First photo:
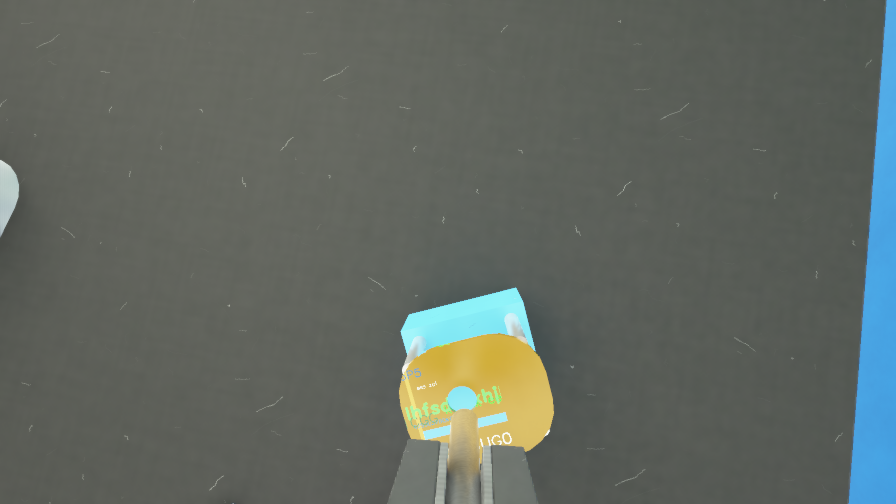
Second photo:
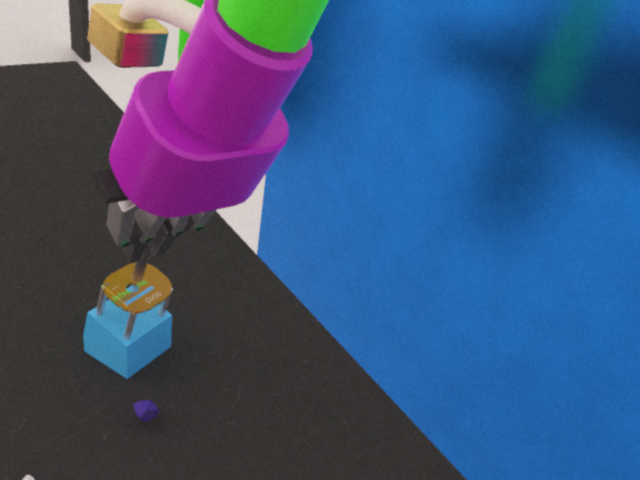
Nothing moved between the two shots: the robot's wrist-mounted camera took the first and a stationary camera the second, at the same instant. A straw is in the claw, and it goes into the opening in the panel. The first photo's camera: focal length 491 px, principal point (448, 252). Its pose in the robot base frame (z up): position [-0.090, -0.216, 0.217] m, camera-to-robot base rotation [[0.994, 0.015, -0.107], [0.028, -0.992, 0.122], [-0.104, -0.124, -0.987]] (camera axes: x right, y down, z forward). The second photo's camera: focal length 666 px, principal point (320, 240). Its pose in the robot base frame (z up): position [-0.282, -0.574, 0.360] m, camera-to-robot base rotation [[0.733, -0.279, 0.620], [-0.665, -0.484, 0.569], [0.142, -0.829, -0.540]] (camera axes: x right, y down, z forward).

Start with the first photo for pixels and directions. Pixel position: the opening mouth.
(462, 400)
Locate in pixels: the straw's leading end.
(464, 421)
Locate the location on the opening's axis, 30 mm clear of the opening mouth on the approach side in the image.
(460, 452)
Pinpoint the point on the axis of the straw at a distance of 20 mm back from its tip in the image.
(463, 459)
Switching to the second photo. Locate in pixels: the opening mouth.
(132, 287)
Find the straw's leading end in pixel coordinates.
(137, 278)
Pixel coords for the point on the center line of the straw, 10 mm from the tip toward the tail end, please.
(140, 268)
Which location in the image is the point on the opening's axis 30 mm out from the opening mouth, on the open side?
(140, 257)
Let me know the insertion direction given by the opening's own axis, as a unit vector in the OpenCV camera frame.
[-0.35, 0.70, 0.62]
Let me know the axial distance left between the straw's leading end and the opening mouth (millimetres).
10.5
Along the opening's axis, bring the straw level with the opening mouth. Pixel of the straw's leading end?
(134, 288)
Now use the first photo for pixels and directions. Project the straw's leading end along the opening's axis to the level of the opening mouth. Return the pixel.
(464, 405)
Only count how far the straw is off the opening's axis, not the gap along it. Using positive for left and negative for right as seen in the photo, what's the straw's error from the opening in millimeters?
-0.8 mm
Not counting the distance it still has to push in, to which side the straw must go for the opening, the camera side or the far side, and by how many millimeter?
To the camera side, 1.5 mm.
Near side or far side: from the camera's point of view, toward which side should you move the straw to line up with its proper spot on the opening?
Near side
